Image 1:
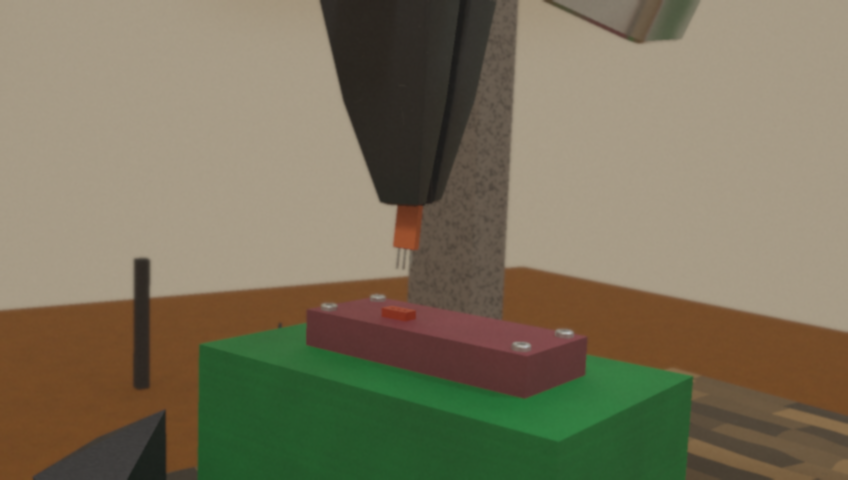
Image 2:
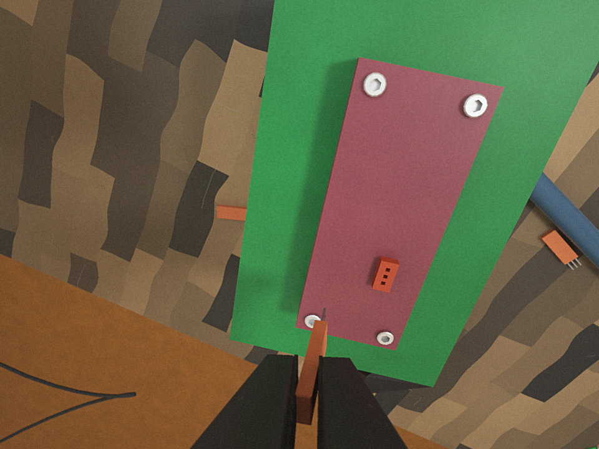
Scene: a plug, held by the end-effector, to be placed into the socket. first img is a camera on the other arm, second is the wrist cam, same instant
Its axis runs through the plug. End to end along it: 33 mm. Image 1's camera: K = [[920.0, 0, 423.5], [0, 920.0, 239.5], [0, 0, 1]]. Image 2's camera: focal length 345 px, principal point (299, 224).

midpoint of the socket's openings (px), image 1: (398, 309)
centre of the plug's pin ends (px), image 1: (403, 269)
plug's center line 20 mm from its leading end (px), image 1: (409, 214)
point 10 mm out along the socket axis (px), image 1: (399, 279)
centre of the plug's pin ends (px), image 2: (324, 315)
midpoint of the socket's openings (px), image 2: (385, 277)
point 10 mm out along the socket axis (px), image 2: (389, 295)
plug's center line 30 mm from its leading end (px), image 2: (306, 397)
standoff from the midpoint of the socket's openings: 10.3 mm
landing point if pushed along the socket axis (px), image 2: (326, 295)
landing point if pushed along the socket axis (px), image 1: (402, 298)

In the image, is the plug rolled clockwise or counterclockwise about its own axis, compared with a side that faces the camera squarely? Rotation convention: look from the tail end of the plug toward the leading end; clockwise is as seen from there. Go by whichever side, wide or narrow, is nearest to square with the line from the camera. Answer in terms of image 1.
clockwise

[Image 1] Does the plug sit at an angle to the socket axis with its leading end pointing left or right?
left

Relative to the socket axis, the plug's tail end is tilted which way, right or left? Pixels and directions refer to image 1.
right

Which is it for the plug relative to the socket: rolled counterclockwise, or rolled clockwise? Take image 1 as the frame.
counterclockwise

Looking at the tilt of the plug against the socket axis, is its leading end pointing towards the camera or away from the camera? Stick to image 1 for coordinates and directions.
towards

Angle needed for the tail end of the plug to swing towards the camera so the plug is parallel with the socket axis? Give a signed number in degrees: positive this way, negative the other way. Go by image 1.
+4

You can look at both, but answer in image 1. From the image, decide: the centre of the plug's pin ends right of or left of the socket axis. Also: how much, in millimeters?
right, 1.0 mm

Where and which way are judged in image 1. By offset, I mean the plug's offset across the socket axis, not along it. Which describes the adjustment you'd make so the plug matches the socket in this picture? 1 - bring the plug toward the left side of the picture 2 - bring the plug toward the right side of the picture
1

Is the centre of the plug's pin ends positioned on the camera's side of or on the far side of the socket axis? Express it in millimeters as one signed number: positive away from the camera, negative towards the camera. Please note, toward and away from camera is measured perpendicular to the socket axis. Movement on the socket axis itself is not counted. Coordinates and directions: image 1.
+20.2

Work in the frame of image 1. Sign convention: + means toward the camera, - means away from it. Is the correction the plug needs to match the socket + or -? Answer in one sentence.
The correction is +.
